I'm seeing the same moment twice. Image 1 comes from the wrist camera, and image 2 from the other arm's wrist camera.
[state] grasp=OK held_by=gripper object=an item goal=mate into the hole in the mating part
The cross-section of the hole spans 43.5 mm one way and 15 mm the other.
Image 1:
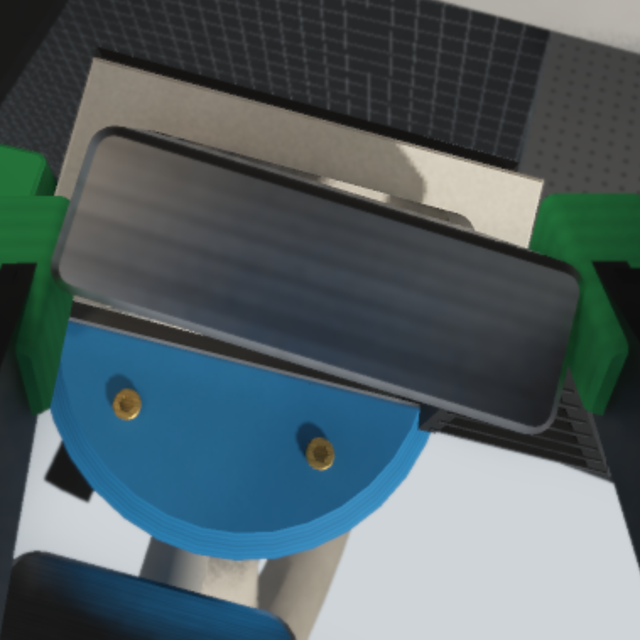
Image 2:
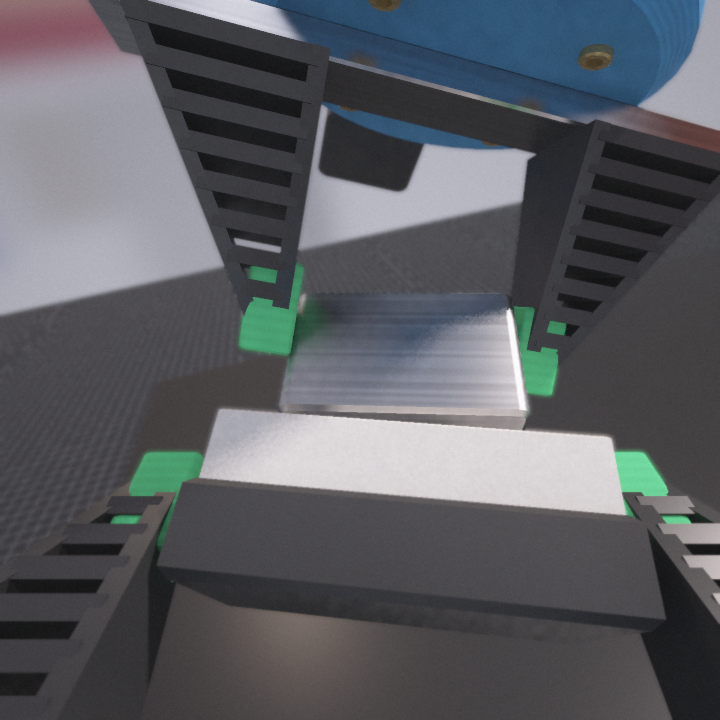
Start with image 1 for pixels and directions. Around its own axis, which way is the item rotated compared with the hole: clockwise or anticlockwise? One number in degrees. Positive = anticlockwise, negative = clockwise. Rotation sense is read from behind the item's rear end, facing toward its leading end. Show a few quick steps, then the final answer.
Across its leading end, its midline runs from x=273, y=291 to x=304, y=185
Matched to the hole, that would run from x=275, y=292 to x=302, y=185
So it's rolled about 2° clockwise
So: -2
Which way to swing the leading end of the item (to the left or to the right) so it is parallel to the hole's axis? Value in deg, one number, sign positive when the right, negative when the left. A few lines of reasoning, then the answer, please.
Leading end at x=289, y=238
20 mm back along its center line: x=310, y=265
If it were straight, that would be at x=314, y=279
The difference has a component of 4.6 px to the left
At about 11.19 px/mm, that's 4.6 / 11.19 = 0.4 mm
Its rear end leans asin(0.4 / 20) = 1° that way, so its leading end points to the right
So: -1
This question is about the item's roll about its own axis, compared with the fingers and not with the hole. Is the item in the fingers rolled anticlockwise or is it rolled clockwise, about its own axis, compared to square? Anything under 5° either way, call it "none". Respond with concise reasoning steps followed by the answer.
Across its leading end, its midline runs from x=273, y=291 to x=304, y=185
Square in the fingers, that would run from x=289, y=293 to x=288, y=183
So it's rolled about 17° clockwise
So: clockwise
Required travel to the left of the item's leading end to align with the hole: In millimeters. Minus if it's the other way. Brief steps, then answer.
Leading end at x=289, y=238, hole at x=291, y=233
Gap along the axis ≈ 5.0 mm
Pushed straight in, it lands at x=284, y=230
Its miss has a component of 6.6 px to the left
Scale that way ≈ 8.35 px/mm
Offset = 6.6 / 8.35 = 0.8 mm
So: -0.8
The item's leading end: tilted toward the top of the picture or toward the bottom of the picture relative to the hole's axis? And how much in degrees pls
4° down
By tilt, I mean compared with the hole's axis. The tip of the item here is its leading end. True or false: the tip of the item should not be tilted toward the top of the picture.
False
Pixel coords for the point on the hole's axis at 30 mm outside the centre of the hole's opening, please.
x=333, y=298
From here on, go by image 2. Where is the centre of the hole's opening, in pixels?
x=404, y=457
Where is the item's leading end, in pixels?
x=401, y=430
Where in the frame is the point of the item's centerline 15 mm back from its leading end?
x=402, y=361
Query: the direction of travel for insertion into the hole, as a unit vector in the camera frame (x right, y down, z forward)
[-0.10, 0.84, -0.54]
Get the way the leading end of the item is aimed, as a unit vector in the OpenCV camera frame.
[-0.07, 0.81, -0.58]
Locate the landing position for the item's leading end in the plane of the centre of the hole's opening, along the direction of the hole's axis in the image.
x=399, y=457
